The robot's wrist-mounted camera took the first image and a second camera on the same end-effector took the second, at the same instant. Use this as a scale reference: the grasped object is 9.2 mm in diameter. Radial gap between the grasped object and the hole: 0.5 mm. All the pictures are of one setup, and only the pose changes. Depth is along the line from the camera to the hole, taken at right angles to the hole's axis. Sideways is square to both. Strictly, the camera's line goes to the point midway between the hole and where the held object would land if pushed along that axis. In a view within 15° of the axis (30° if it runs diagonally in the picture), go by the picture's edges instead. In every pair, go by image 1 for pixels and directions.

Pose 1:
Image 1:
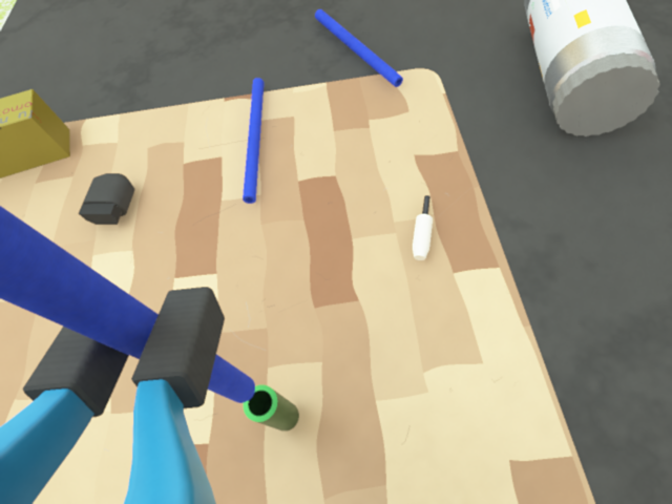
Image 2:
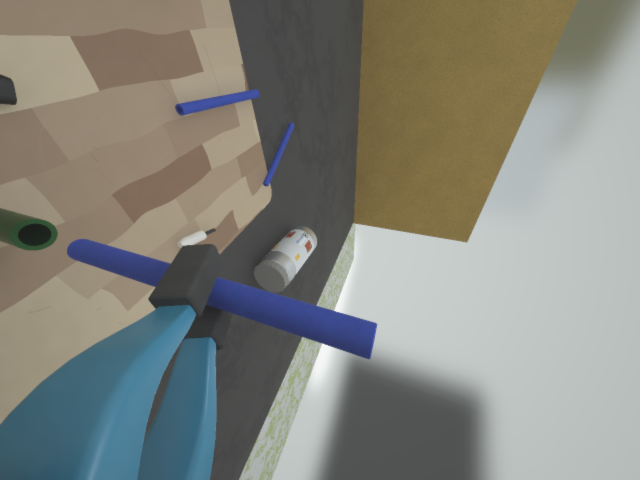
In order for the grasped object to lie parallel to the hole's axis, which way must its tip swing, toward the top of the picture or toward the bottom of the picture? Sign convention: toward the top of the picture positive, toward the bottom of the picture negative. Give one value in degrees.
0
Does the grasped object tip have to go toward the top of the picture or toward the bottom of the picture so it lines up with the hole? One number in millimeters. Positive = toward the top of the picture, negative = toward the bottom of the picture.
-1.3
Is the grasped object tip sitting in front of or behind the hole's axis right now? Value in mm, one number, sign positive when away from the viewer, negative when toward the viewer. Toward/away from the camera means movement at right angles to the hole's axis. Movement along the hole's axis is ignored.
-1.0
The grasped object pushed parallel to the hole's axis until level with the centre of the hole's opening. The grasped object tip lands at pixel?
[263, 400]
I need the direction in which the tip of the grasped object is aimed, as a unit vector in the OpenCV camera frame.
[0.09, 0.47, 0.88]

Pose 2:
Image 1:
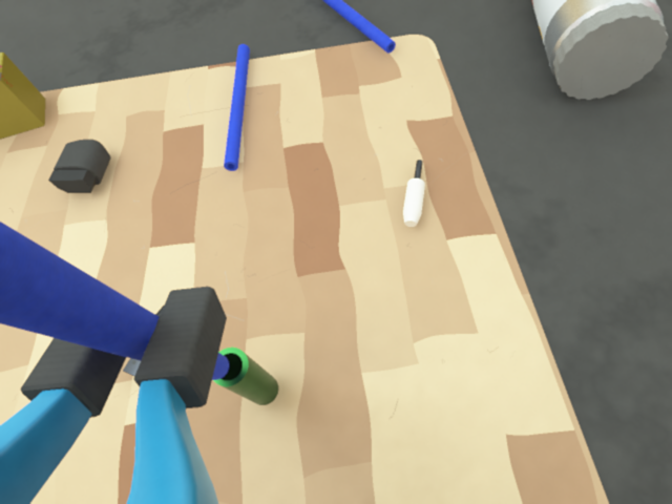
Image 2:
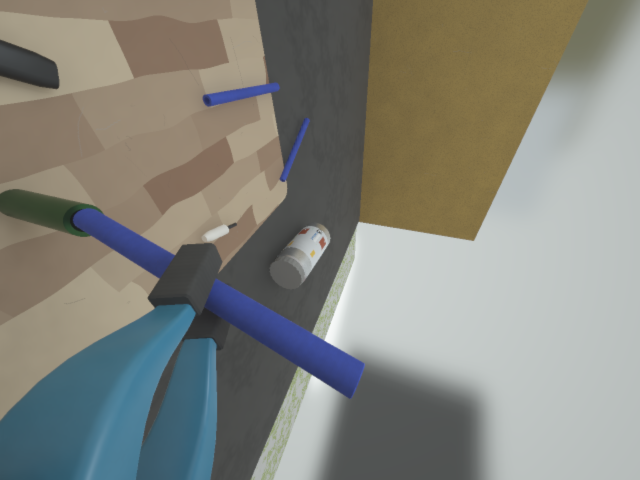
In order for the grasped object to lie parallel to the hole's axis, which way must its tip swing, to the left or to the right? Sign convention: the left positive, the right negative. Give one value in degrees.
-9
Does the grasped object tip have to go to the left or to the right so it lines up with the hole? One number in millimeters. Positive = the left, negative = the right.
-2.6
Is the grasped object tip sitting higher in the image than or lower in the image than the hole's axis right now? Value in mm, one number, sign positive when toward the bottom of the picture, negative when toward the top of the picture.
1.3
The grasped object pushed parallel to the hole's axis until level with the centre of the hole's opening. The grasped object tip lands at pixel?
[221, 370]
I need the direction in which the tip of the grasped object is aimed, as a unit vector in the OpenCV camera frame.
[-0.07, 0.36, 0.93]

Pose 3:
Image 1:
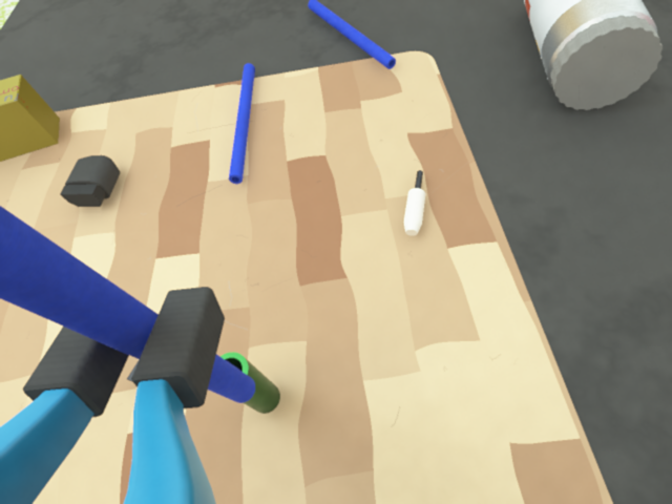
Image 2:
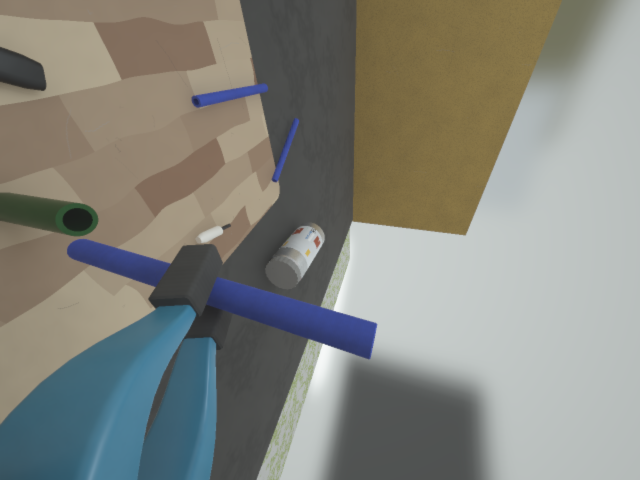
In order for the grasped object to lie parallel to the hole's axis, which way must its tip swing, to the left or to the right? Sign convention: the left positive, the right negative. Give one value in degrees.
-1
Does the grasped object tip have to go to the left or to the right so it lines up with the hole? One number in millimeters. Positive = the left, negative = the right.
8.6
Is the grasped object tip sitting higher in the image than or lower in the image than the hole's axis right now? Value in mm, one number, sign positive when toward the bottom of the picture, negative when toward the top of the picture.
8.3
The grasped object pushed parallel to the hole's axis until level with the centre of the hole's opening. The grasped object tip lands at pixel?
[248, 393]
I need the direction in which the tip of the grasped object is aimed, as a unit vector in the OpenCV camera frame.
[0.09, 0.47, 0.88]

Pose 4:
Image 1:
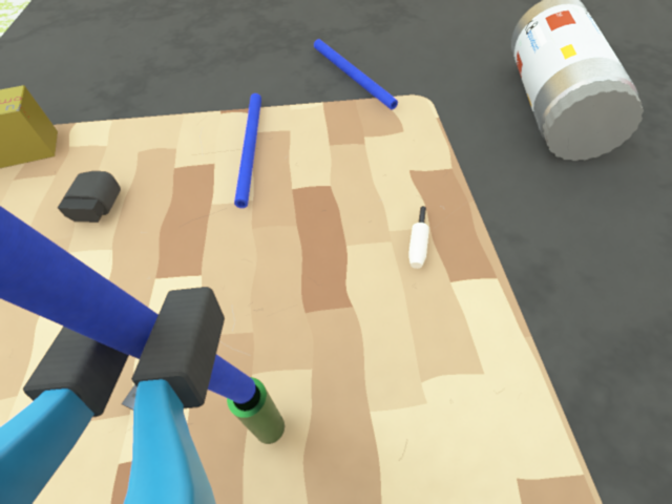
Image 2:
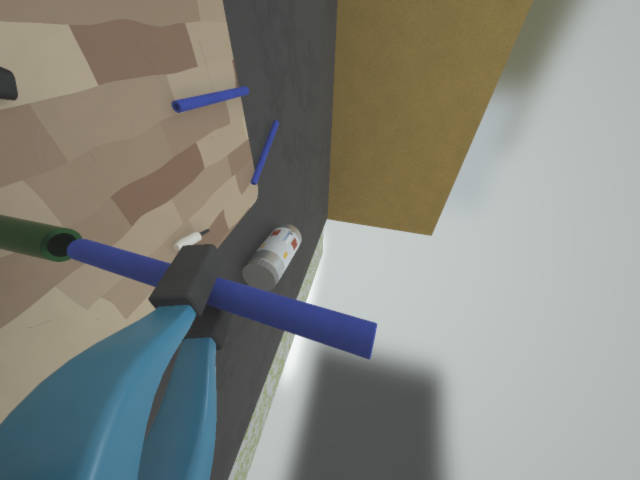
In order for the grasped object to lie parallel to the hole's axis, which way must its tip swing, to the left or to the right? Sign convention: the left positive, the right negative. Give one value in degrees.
4
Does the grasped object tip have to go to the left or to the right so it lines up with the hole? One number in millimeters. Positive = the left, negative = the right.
0.4
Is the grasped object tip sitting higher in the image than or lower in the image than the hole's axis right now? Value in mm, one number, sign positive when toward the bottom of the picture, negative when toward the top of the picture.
0.0
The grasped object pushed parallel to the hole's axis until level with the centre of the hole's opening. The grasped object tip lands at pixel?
[247, 396]
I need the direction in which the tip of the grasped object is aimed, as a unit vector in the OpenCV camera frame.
[0.09, 0.47, 0.88]

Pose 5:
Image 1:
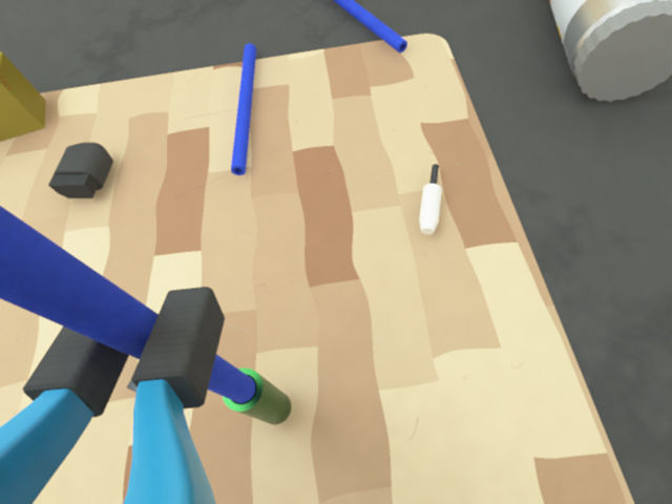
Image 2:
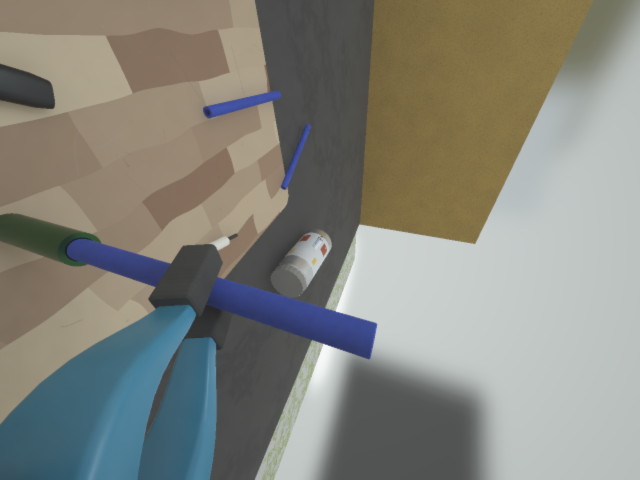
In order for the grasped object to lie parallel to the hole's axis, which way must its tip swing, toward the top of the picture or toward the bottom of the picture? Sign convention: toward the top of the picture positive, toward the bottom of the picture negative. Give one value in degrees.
0
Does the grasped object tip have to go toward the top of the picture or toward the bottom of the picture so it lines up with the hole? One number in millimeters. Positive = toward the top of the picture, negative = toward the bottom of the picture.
0.0
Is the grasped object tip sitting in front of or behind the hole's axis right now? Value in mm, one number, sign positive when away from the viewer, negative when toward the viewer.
0.0
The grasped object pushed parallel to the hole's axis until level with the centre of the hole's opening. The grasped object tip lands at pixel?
[242, 389]
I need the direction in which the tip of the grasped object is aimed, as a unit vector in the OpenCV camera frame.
[0.09, 0.47, 0.88]
